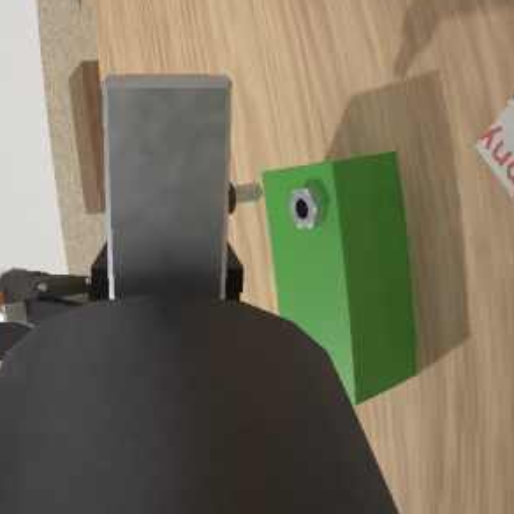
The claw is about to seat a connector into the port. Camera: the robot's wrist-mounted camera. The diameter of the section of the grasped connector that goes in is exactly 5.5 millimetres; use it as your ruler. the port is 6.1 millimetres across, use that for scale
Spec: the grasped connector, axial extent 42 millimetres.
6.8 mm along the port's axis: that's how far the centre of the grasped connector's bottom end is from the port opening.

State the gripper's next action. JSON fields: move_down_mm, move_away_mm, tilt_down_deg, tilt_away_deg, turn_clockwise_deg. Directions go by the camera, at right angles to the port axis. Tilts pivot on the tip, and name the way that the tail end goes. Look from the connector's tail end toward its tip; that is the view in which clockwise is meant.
{"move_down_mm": 7.6, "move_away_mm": -10.7, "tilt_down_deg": 0, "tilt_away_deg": 0, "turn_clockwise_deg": 0}
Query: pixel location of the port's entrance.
[301, 209]
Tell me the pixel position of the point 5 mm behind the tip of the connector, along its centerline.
[244, 193]
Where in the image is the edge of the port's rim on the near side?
[308, 208]
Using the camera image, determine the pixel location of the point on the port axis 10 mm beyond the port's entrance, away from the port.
[273, 215]
